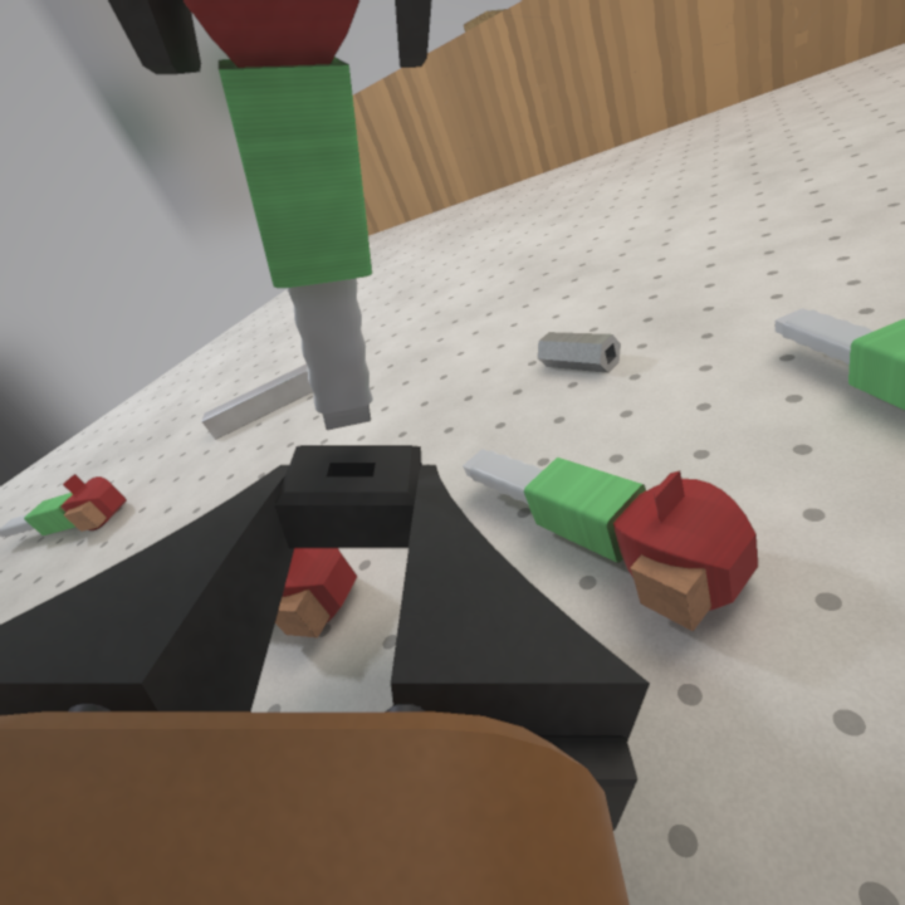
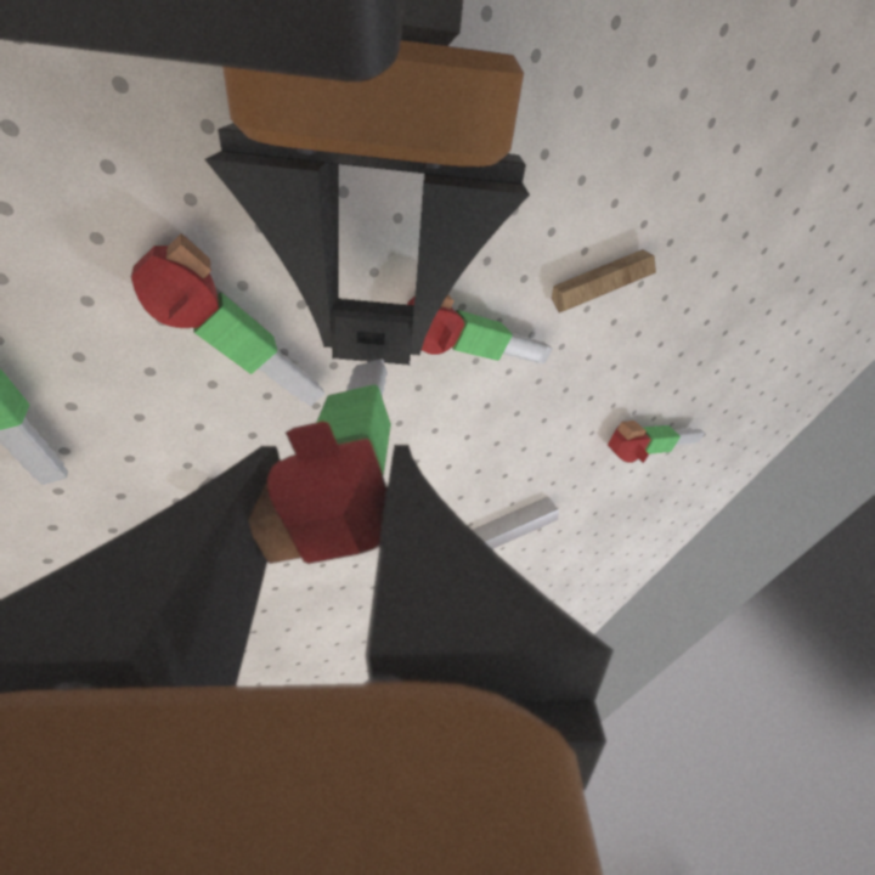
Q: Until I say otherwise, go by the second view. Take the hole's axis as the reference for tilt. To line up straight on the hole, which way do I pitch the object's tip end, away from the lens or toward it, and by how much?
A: Toward the lens, 1.6°
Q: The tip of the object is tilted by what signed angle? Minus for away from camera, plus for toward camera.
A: -1.6°
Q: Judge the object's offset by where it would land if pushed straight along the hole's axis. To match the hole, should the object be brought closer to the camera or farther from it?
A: Closer
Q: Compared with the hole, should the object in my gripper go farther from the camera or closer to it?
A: It should go closer to the camera.
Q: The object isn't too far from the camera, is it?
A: Yes, it is.
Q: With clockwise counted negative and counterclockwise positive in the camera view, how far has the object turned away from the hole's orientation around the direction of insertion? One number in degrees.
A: +19.0°
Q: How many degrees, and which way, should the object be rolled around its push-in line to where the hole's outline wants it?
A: 19.0° clockwise.
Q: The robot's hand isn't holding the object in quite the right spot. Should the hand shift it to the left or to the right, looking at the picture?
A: It should shift it to the left.
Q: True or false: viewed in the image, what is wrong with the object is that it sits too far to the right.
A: True
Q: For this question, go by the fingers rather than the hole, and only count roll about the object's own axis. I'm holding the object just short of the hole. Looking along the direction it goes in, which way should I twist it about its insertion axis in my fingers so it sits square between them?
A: Clockwise
